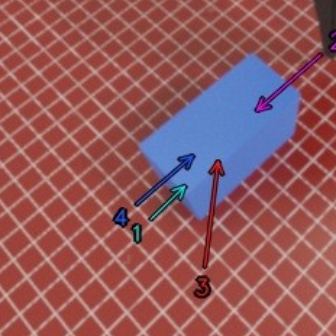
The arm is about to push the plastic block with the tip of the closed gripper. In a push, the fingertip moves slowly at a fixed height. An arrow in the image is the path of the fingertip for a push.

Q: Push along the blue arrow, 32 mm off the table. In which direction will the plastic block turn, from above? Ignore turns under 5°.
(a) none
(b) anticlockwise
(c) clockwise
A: a
